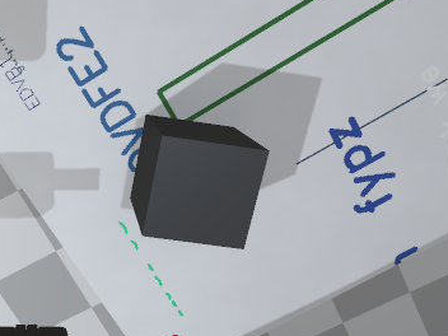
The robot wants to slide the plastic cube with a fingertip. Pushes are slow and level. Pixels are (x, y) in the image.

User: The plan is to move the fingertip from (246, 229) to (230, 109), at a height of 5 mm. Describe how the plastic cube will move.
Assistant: It slides, and turns counterclockwise by about 20° (seen from above).
